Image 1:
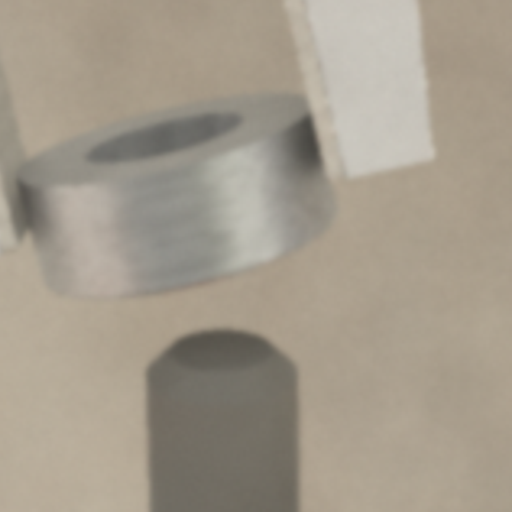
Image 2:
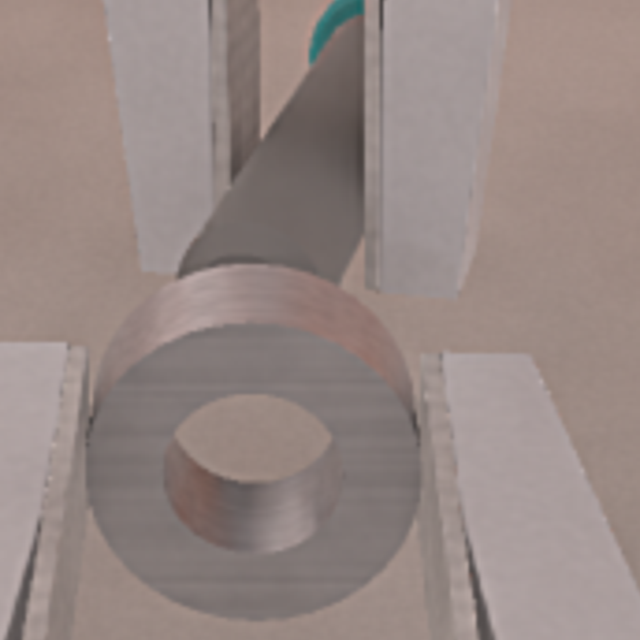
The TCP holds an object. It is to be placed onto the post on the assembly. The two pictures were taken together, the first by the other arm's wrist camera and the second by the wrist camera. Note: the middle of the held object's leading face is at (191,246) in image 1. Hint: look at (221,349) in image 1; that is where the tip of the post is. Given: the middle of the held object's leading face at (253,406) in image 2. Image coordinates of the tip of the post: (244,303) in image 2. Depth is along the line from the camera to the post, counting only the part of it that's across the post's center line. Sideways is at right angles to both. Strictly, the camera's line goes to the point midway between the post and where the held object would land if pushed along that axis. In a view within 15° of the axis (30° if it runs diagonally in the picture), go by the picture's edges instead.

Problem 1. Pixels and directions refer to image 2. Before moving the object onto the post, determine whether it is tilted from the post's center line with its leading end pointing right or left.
Left
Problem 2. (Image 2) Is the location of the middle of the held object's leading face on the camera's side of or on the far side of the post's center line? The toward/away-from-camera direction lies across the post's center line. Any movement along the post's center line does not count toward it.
Far side
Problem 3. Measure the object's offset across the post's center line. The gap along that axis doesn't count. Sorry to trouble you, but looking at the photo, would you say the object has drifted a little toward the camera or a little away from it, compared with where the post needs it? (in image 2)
away
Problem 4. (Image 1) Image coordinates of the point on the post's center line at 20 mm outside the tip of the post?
(213,19)
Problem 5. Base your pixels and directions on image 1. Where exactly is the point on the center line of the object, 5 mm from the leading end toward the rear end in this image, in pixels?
(171,167)
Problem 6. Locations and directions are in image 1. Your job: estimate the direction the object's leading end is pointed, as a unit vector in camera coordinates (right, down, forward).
[0.24, 0.96, 0.12]
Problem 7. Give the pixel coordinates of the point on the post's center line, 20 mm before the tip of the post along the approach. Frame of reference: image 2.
(154,458)
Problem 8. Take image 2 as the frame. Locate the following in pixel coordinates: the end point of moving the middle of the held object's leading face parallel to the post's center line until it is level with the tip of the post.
(272,370)
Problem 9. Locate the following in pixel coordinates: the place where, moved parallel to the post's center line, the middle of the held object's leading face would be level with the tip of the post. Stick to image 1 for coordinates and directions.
(193,323)
